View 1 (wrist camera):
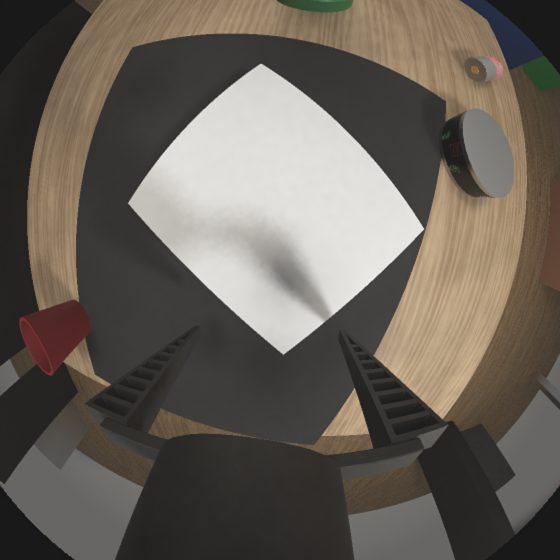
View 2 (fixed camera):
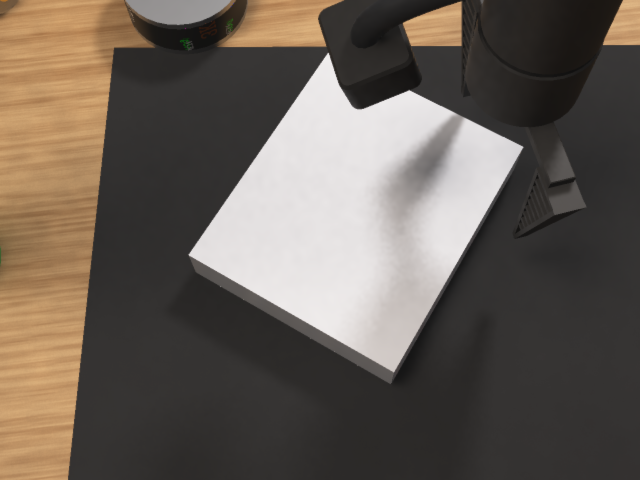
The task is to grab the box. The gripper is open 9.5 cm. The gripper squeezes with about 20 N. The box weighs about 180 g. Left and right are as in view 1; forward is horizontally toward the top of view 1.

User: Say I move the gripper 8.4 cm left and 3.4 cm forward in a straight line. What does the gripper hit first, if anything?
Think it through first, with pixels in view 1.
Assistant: Path of the gripper's tip: (268, 334) to (148, 283)
Height above the table: 4.3 cm to 4.3 cm
Nothing is in the way.
Answer: Nothing
